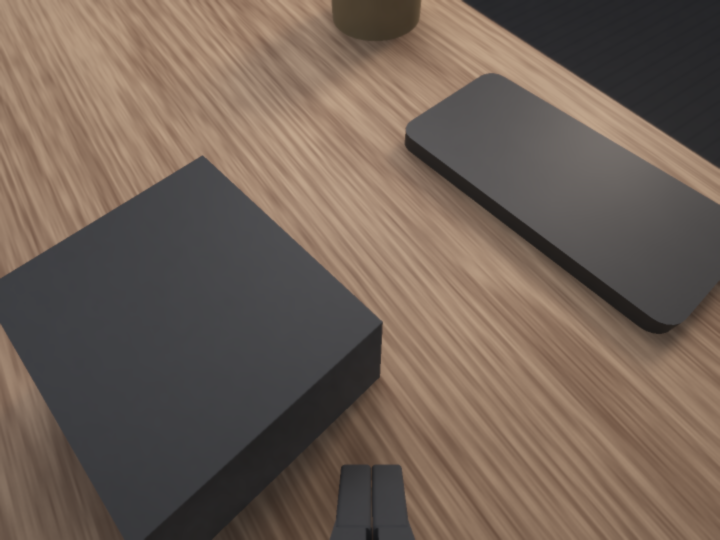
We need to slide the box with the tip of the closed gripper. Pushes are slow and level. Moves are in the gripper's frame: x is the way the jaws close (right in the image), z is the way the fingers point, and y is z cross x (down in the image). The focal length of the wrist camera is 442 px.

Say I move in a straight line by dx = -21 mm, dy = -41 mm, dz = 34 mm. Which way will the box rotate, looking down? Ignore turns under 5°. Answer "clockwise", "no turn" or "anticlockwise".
anticlockwise

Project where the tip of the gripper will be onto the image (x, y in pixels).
(316, 336)

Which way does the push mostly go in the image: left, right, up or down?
up

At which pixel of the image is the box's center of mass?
(204, 338)

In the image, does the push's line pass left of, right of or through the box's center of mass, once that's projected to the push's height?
Right of it
